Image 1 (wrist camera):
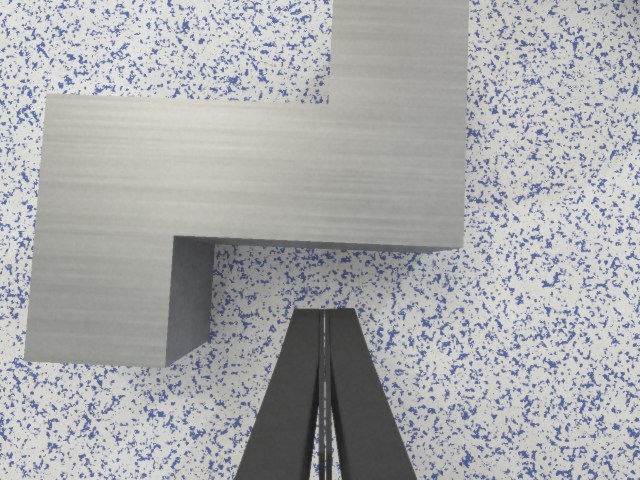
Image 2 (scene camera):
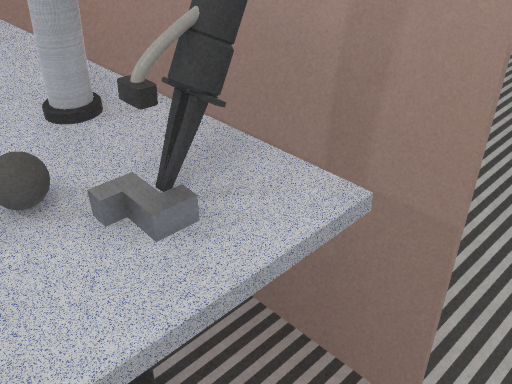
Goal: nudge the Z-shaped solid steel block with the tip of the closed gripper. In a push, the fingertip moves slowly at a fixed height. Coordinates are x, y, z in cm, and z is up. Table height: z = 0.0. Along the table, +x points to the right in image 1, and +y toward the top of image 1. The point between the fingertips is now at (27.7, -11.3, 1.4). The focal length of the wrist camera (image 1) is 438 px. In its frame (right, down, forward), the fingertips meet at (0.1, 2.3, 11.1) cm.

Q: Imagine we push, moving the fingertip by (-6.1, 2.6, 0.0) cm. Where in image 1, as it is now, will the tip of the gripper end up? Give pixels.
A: (86, 228)

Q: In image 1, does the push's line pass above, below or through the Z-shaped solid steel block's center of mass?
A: Below it

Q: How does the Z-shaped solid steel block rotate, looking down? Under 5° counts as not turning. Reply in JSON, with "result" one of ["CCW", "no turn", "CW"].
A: {"result": "CW"}
